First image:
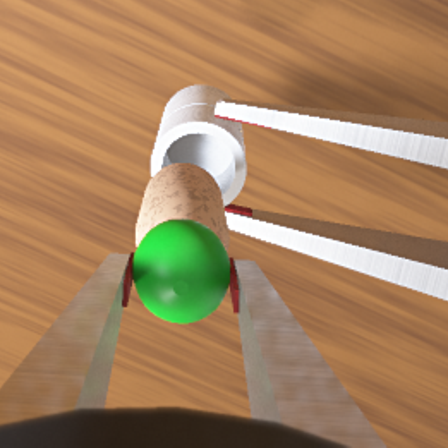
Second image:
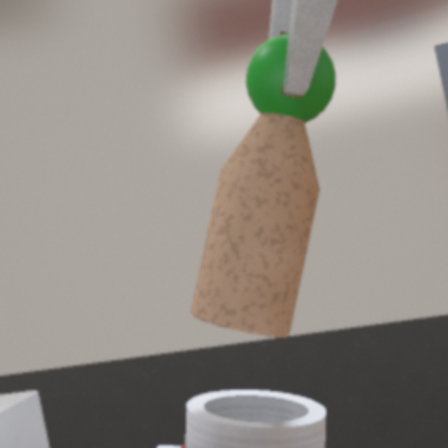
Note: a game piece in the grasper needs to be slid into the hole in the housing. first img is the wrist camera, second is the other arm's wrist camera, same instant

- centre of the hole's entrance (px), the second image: [256, 407]
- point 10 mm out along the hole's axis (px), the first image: [197, 178]
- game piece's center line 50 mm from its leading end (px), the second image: [279, 132]
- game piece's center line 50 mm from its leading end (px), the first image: [181, 251]
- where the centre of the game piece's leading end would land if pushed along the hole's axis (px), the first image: [185, 178]
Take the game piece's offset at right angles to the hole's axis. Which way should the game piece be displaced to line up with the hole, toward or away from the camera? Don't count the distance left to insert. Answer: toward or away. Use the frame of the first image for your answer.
toward
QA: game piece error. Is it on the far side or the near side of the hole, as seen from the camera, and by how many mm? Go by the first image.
Far side, 4.5 mm
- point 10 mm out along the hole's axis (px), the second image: [257, 366]
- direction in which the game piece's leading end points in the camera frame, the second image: [-0.21, 0.98, -0.02]
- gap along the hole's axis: 20.0 mm
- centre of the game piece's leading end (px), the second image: [239, 323]
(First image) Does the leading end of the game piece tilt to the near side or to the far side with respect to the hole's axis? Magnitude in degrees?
far side, 10°
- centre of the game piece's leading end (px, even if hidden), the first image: [183, 201]
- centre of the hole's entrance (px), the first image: [198, 168]
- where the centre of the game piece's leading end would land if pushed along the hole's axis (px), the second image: [237, 402]
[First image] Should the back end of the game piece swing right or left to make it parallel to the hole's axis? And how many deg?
left, 2°
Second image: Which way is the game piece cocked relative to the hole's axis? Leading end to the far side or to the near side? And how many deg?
far side, 1°
